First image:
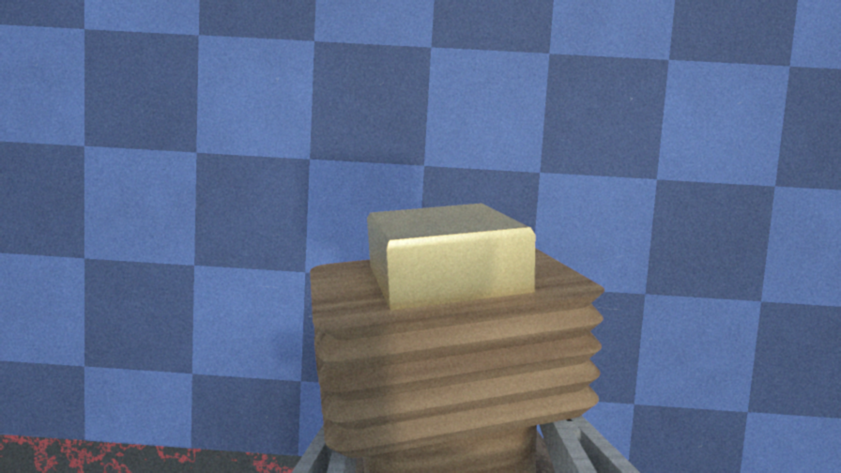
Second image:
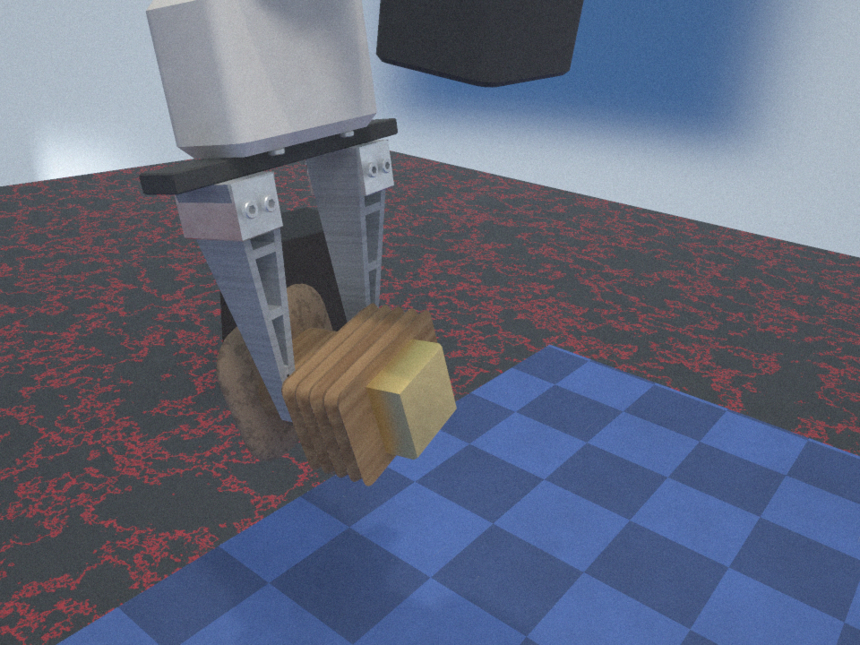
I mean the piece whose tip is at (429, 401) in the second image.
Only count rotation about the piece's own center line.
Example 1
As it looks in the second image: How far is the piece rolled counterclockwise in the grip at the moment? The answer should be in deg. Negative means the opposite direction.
11.8
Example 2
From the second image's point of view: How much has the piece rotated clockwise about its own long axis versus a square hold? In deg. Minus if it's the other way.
-11.8
